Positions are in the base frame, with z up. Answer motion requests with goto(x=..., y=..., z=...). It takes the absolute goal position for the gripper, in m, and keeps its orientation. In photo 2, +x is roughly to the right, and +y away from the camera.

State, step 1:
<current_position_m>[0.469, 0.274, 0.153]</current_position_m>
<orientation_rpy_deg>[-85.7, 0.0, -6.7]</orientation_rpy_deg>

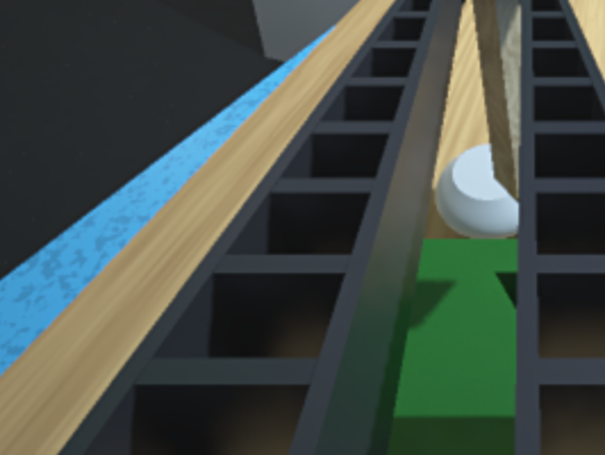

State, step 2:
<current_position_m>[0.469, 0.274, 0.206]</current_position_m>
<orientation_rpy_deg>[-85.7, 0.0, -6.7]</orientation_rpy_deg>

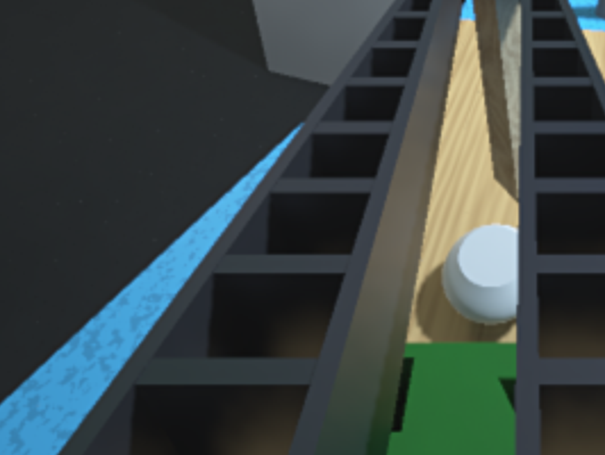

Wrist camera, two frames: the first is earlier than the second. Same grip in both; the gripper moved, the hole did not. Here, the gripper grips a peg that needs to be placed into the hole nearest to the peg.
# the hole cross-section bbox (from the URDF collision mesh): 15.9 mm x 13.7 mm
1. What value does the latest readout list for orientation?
[-85.7, 0.0, -6.7]

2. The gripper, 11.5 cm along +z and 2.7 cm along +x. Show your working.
Now at [0.469, 0.274, 0.206]
Move by [0.027, 0.000, 0.115]
x: 0.469 + 0.027 = 0.496
y: 0.274 + 0.000 = 0.274
z: 0.206 + 0.115 = 0.321
So: goto(x=0.496, y=0.274, z=0.321)

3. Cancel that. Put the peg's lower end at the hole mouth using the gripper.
goto(x=0.468, y=0.267, z=0.120)

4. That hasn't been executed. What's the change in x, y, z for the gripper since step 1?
[0.000, 0.000, 0.053]
